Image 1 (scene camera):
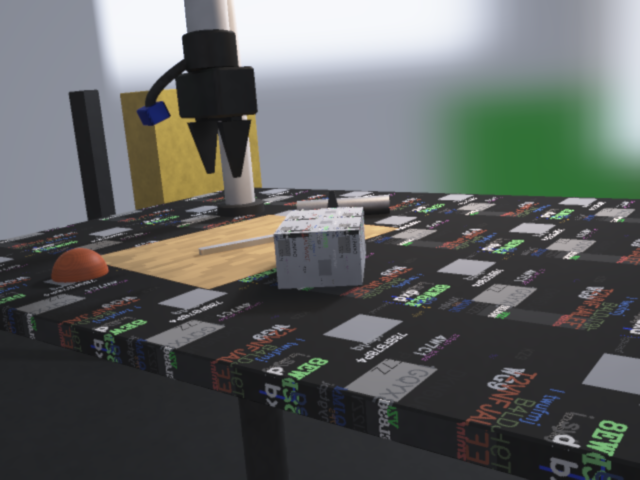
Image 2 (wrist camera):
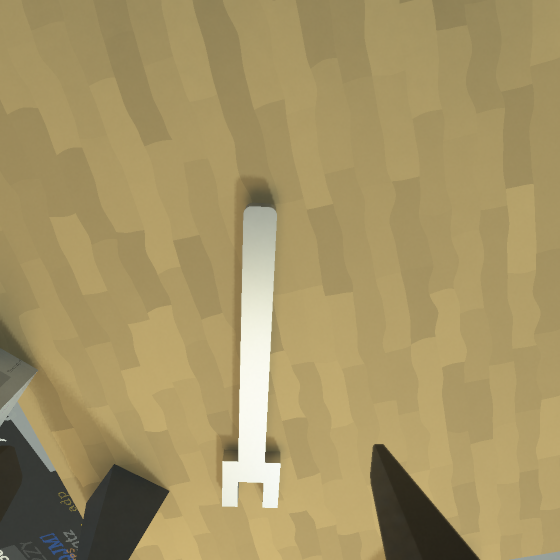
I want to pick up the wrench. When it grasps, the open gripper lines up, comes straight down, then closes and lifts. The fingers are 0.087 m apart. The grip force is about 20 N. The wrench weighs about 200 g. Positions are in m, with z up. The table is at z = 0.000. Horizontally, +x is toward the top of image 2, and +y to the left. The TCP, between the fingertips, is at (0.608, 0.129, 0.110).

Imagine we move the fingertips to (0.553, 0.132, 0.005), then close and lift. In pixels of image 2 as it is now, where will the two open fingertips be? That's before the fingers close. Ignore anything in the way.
(151, 392) and (315, 391)

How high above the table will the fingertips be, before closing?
0.005 m

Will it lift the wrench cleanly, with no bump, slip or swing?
Yes
